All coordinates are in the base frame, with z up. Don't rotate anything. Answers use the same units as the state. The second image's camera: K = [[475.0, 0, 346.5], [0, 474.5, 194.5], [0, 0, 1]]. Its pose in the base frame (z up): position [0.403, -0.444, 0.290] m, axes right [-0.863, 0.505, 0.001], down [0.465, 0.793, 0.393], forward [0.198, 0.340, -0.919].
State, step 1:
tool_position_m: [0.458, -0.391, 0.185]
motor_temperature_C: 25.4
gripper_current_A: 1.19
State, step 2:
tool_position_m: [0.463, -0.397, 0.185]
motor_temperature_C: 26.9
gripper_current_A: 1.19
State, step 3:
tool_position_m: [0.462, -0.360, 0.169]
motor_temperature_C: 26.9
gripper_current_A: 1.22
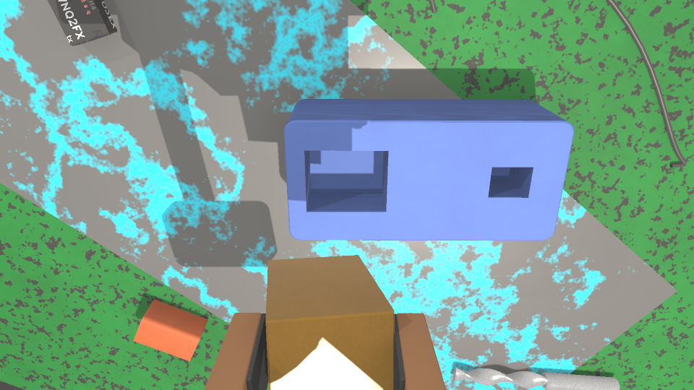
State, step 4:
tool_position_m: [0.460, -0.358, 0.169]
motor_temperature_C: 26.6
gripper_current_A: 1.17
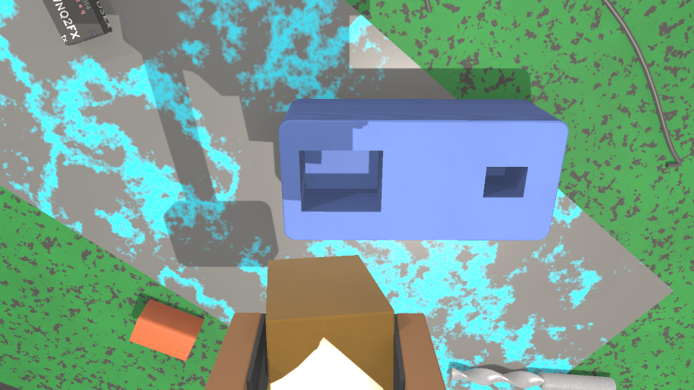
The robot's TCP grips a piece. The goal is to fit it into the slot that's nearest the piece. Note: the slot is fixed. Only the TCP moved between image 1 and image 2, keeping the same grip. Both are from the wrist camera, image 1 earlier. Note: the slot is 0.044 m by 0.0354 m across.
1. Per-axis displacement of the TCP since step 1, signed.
[0.002, 0.033, -0.016]

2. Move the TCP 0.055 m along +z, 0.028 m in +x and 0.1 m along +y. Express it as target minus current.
[0.028, 0.100, 0.055]
